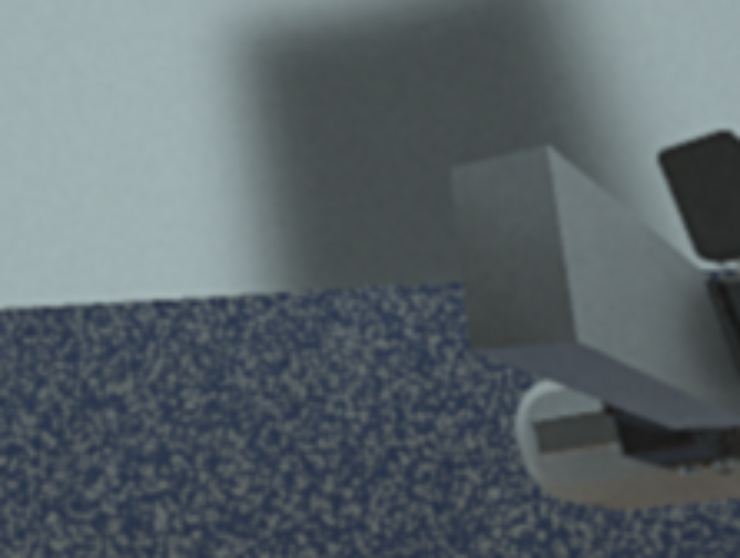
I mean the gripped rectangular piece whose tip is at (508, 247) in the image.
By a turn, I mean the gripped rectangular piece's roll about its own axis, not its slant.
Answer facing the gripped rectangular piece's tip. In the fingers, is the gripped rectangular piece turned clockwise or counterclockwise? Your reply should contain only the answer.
clockwise

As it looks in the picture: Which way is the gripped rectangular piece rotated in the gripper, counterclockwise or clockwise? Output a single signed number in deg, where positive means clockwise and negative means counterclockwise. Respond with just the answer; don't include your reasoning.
6.9

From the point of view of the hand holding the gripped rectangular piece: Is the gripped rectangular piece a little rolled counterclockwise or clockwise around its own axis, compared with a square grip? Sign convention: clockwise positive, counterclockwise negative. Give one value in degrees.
-6.9

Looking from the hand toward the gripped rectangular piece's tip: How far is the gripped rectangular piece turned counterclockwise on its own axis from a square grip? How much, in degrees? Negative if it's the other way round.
6.9
